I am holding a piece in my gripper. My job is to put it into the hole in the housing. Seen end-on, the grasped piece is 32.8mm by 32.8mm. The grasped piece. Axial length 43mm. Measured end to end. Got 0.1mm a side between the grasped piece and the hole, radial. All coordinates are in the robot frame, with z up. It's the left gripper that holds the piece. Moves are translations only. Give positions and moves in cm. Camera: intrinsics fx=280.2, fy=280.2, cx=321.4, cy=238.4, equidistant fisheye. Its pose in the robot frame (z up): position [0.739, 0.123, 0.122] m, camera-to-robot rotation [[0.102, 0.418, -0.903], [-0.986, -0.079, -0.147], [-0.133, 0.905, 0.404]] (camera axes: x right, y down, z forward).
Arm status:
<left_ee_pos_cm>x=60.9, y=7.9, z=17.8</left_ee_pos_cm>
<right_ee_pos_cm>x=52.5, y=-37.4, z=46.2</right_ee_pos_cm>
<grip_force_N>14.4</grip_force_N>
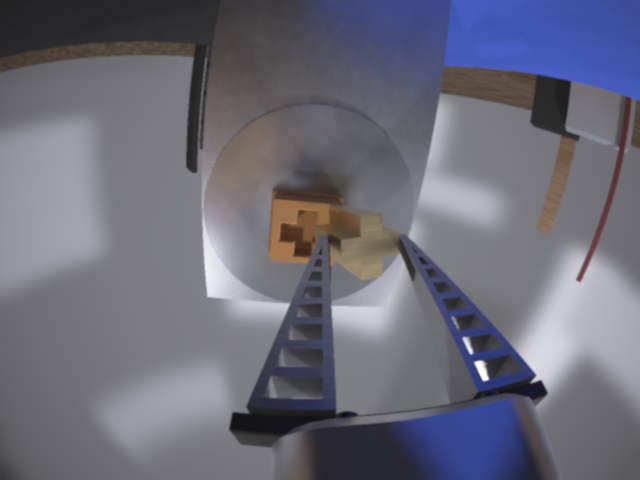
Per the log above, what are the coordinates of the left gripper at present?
x=60.9, y=7.9, z=17.8
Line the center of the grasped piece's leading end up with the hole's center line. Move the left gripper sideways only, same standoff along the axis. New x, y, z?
x=60.9, y=9.9, z=18.6
